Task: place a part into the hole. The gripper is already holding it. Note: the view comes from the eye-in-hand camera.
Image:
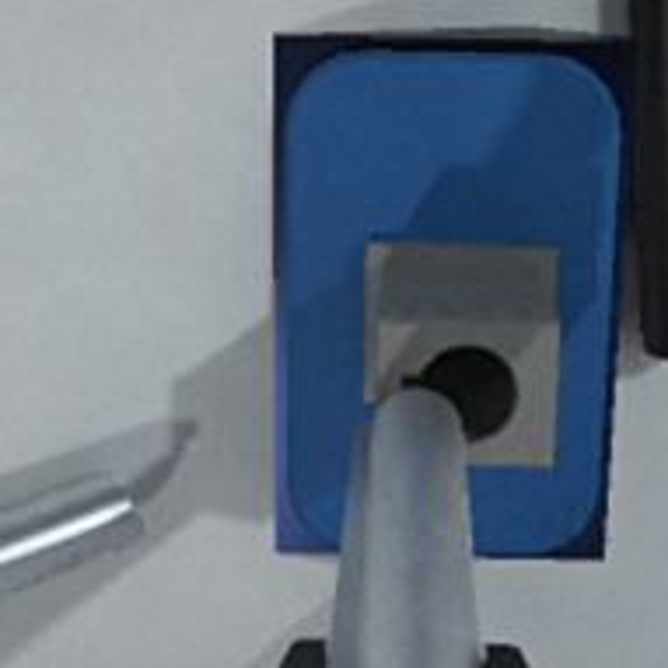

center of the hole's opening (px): x=466, y=395
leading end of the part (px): x=416, y=430
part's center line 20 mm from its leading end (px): x=416, y=512
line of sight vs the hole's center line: 19.5°
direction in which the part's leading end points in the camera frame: [0.02, -0.25, 0.97]
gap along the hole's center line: 1.7 mm
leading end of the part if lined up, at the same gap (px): x=466, y=400
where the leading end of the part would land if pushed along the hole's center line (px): x=416, y=424
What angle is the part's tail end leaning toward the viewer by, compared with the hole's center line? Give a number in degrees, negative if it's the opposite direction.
0.0
